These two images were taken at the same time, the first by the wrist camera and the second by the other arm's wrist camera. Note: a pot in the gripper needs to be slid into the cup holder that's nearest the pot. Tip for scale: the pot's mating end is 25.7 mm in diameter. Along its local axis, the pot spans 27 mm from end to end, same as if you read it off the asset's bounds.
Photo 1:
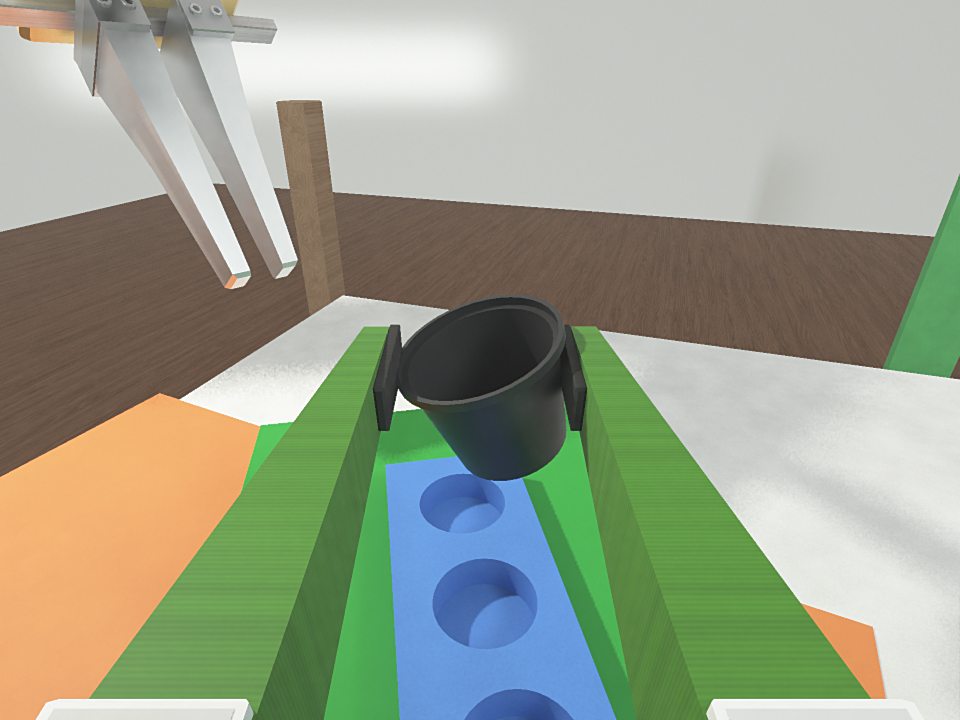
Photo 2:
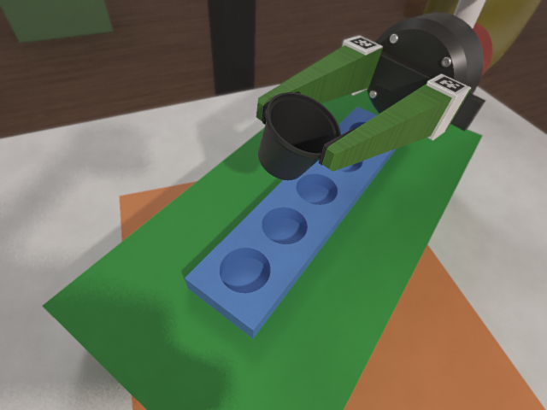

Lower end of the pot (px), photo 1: (511, 437)
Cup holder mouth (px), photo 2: (284, 225)
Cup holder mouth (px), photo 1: (485, 600)
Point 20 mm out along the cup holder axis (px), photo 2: (287, 204)
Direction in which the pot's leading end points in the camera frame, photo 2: [-0.36, 0.48, 0.80]
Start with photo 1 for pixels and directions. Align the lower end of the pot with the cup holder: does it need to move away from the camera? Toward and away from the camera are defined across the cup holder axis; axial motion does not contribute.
No
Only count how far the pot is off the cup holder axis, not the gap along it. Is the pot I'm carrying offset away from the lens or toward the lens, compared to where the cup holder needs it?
It's offset away from the lens.
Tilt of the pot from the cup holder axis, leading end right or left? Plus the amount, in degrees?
17 degrees right
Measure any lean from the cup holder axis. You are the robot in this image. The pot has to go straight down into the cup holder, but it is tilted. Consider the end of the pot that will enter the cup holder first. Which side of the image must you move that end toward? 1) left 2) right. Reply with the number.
1
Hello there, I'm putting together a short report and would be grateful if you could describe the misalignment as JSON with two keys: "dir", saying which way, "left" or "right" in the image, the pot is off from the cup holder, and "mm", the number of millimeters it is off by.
{"dir": "right", "mm": 5.9}
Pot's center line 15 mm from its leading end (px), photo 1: (493, 389)
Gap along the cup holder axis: 52.7 mm
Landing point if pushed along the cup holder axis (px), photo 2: (275, 221)
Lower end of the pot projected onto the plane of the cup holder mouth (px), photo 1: (506, 592)
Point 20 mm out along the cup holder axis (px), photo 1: (485, 547)
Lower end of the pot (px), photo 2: (281, 159)
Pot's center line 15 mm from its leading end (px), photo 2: (293, 140)
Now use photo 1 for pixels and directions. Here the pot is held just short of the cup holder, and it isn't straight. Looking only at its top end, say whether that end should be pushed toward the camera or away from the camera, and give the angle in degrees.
Away from the camera, 9°
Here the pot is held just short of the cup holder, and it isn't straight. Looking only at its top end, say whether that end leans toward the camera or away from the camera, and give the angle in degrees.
Toward the camera, 9°
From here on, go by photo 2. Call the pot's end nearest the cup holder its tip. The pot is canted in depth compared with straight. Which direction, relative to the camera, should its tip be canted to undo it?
Toward the camera
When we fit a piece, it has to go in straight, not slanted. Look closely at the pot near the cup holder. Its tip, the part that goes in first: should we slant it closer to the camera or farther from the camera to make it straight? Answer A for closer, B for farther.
A
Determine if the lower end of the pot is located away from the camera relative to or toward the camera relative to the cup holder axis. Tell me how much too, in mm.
2.0 mm away
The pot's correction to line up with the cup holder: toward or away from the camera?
Toward
